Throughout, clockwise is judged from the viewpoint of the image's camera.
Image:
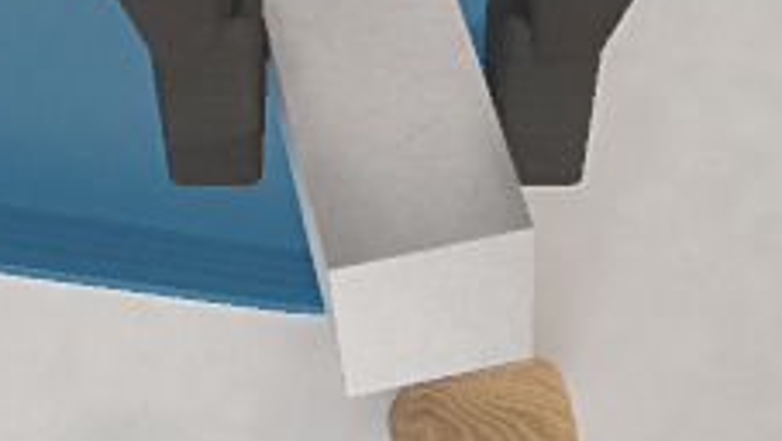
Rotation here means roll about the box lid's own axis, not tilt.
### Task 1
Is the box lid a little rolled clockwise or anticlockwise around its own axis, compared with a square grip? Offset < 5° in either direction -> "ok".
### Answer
Anticlockwise
